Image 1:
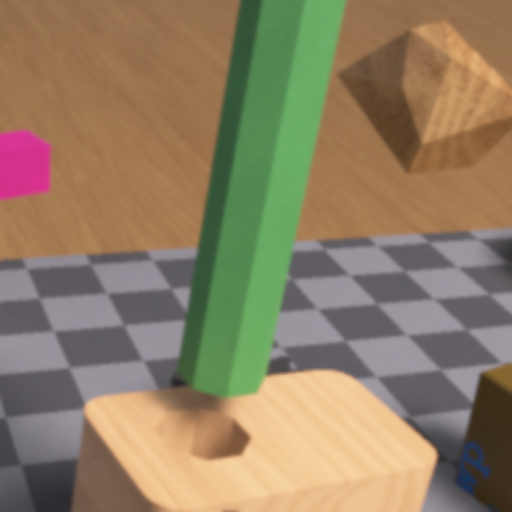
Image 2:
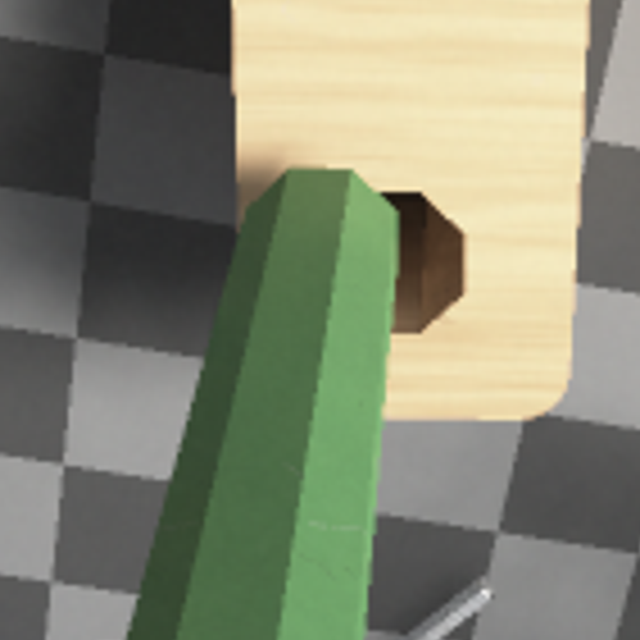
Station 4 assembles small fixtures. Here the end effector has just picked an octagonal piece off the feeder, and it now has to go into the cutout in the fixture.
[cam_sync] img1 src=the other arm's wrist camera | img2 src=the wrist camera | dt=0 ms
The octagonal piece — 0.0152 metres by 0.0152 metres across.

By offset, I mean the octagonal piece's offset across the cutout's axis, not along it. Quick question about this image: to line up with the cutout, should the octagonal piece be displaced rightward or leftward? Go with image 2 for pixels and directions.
It should be displaced rightward.

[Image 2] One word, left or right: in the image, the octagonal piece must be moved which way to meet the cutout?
right

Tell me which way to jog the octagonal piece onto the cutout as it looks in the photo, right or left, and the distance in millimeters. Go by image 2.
Right, 7.3 millimeters

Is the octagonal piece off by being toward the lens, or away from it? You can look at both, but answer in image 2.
Toward the lens, 4.9 mm.
